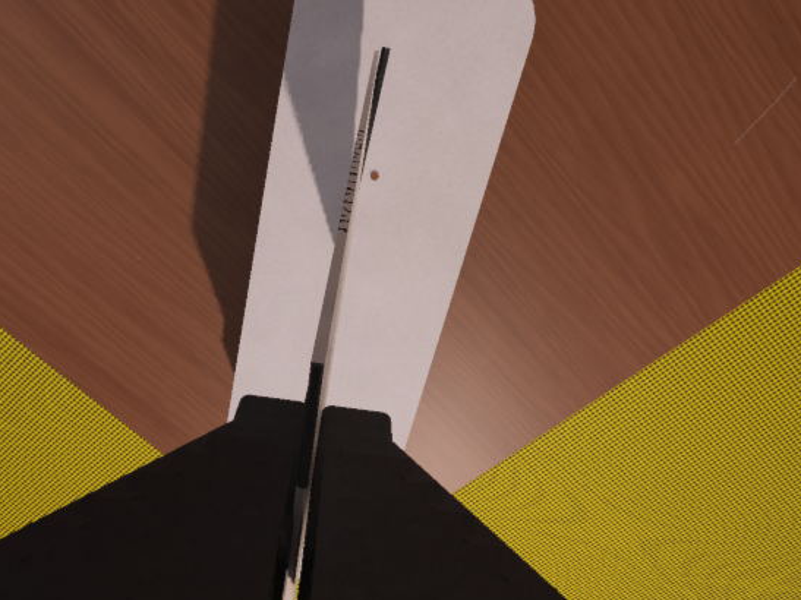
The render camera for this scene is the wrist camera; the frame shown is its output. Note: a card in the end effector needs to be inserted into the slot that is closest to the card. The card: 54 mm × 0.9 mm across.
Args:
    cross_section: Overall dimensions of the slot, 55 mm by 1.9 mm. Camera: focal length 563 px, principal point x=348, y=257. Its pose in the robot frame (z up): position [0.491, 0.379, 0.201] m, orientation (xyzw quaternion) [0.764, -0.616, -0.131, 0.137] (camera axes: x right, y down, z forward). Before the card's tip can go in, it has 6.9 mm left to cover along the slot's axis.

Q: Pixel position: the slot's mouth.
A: x=358, y=172
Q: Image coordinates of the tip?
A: x=358, y=178
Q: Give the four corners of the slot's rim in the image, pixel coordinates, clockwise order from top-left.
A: x=381, y=48, x=390, y=50, x=339, y=278, x=331, y=276
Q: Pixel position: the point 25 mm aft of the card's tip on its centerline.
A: x=348, y=236
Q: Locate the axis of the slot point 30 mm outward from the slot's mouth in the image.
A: x=356, y=210
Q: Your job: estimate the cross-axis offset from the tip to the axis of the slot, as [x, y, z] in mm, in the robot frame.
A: [-0.4, 0.0, 0.0]
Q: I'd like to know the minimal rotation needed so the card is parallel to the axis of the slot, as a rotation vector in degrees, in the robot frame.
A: [1, 11, 0]
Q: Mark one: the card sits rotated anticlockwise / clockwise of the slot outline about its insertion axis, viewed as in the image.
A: anticlockwise
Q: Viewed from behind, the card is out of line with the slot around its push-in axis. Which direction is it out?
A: Counterclockwise
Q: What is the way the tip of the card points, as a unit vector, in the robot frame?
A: [0.20, -0.02, -0.98]
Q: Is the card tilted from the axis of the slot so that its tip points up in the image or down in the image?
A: up
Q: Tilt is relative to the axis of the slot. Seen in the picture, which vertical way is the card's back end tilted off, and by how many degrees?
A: Down, 11°
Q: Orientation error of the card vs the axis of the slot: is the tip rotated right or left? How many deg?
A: 3° right
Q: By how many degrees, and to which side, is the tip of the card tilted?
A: 3° to the right
